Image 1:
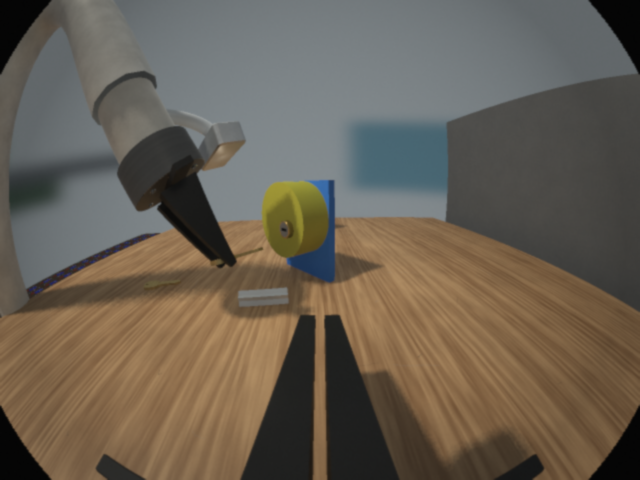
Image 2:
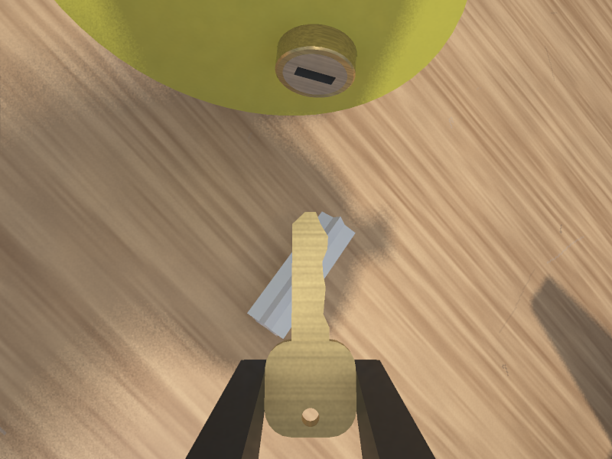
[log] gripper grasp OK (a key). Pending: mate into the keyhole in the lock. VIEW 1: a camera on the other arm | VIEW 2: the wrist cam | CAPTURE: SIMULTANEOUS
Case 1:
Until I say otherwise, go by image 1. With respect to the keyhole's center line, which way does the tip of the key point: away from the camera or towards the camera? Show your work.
If it were straight, the key would be seen about 64° from end-on
It's seen about 60° from end-on
Its rear end leans 64 - 60 = 4° towards the camera, so its tip points away from the camera
Final answer: Away
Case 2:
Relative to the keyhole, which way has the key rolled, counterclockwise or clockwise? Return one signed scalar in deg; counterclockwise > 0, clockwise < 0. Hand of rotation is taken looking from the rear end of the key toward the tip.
18
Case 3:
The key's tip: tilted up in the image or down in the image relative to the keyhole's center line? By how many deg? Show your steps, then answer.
Tip at [262, 248]
50 mm back along its center line: [213, 263]
If it were straight, that would be at [211, 260]
The difference has a component of 3.0 px down in the image
At about 1.2 px/mm, that's 3.0 / 1.2 = 2.5 mm
Its rear end leans asin(2.5 / 50) = 3° that way, so its tip points up in the image
Final answer: 3° up
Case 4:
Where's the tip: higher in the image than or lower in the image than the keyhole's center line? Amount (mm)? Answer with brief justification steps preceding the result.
Tip at [262, 248], keyhole at [283, 229]
Gap along the axis ≈ 29.0 mm
Pushed straight in, it lands at [287, 242]
Its miss has a component of 13.4 px down in the image
Scale that way ≈ 0.99 px/mm
Offset = 13.4 / 0.99 = 13.5 mm
Final answer: 13.5 mm lower
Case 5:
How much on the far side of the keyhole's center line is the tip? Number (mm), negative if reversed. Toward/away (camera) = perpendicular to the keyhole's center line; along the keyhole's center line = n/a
-1.9
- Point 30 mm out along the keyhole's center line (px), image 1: [257, 234]
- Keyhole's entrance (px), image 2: [314, 75]
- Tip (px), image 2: [310, 213]
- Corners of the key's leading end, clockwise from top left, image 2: [305, 211], [315, 211], [315, 214], [305, 214]
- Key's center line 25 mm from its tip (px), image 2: [310, 315]
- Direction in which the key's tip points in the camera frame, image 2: [0.00, -0.99, 0.15]
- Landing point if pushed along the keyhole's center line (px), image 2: [319, 107]
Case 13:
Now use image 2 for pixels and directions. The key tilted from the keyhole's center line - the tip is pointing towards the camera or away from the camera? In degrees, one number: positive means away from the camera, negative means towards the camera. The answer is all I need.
-3
